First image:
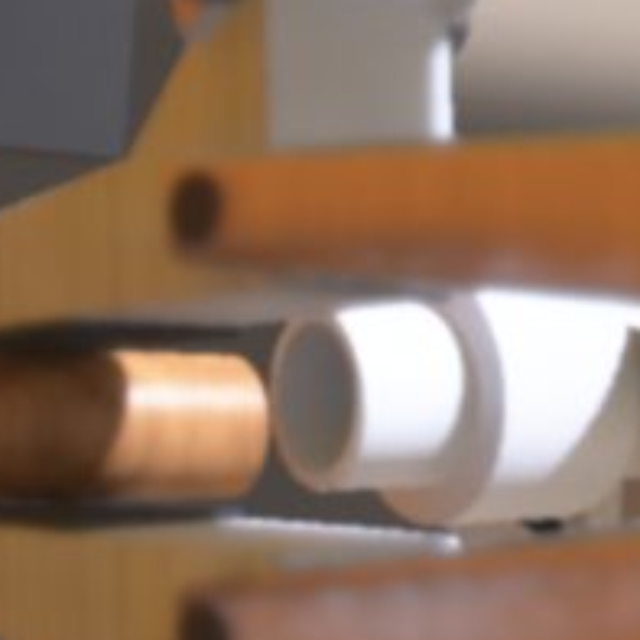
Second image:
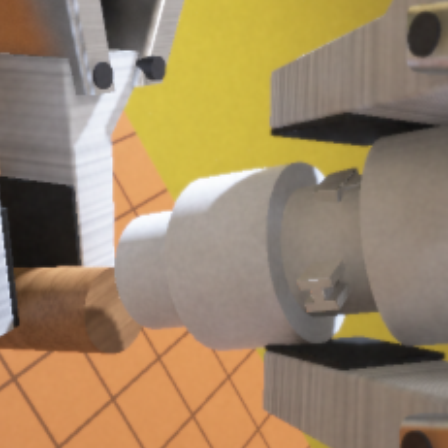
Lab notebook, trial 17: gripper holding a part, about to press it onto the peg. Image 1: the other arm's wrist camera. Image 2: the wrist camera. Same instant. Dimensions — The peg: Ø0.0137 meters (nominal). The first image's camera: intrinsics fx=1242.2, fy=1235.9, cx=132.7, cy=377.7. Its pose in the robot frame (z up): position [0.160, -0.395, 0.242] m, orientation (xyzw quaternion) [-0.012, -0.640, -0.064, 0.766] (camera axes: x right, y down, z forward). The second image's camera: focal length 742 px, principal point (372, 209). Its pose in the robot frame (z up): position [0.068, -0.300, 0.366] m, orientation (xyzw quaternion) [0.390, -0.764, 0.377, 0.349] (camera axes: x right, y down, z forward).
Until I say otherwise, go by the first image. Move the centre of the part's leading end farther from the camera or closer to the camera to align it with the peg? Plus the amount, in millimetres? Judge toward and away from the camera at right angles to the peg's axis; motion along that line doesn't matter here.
5 mm farther

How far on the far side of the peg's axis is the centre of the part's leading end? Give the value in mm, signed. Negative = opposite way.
-5

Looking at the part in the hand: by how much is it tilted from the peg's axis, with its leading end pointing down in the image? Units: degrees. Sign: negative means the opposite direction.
2

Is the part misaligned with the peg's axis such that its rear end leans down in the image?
No

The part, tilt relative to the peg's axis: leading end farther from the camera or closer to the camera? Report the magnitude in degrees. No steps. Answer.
5° farther

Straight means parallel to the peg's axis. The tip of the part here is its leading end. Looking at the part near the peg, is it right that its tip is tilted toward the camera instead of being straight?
No
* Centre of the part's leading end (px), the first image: (313, 397)
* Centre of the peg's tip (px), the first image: (228, 427)
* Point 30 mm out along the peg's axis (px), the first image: (465, 429)
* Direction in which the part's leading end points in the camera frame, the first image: [-0.93, 0.01, -0.38]
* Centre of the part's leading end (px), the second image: (153, 272)
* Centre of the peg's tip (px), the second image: (116, 309)
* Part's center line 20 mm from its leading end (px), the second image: (263, 257)
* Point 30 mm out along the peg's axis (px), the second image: (283, 312)
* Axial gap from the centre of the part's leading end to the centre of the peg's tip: 6 mm
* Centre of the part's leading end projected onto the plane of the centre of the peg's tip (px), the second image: (121, 272)
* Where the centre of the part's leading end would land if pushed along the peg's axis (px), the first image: (258, 396)
